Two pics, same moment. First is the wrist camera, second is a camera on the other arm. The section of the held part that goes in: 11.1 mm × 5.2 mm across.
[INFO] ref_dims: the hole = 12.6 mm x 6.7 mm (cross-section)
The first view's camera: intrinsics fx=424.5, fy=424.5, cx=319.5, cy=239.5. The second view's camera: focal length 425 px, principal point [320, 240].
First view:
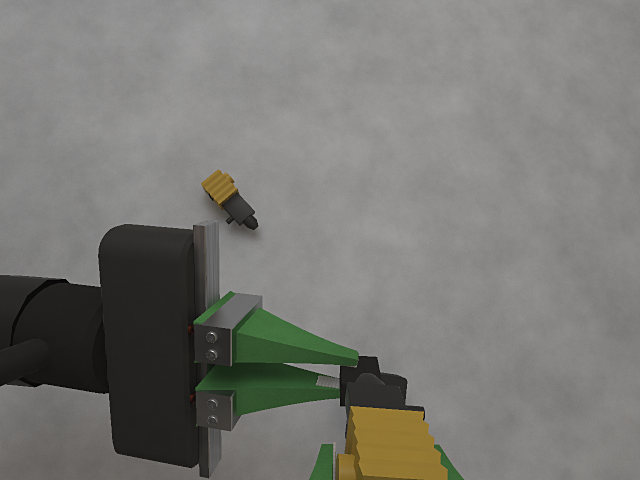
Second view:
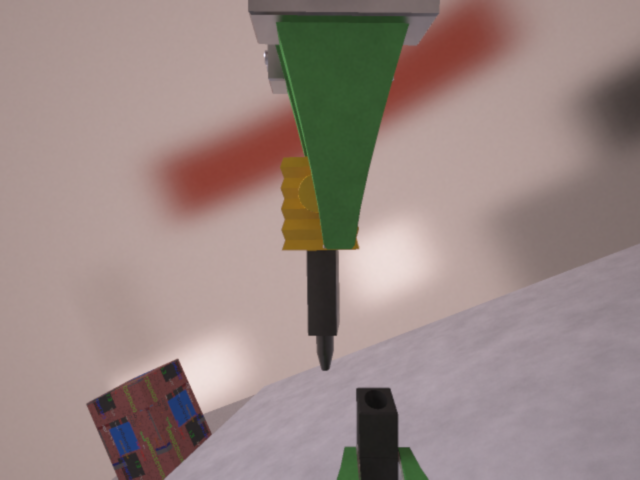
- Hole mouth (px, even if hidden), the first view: [361, 396]
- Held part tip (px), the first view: [367, 376]
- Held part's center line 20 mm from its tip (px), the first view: [375, 408]
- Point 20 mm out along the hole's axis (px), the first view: [364, 428]
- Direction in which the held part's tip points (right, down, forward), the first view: [-0.02, -0.22, 0.97]
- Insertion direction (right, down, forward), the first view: [0.04, -0.22, 0.97]
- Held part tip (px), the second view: [325, 368]
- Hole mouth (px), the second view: [375, 399]
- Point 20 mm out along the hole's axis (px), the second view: [375, 332]
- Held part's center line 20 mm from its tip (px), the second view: [324, 300]
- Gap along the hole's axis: 9.1 mm
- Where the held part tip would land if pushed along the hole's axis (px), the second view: [326, 397]
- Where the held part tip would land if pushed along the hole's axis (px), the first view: [366, 363]
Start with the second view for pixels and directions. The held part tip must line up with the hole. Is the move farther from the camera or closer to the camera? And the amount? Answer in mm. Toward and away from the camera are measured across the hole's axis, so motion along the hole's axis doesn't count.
0.6 mm closer
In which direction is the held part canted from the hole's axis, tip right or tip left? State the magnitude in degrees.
0°
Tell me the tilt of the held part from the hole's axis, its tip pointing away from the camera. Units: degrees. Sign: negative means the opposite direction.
-3
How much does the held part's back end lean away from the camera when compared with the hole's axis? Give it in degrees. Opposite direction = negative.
3
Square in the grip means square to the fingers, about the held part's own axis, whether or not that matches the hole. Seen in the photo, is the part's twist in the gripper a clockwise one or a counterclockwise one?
It's a clockwise twist.
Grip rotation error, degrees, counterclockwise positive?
-7°
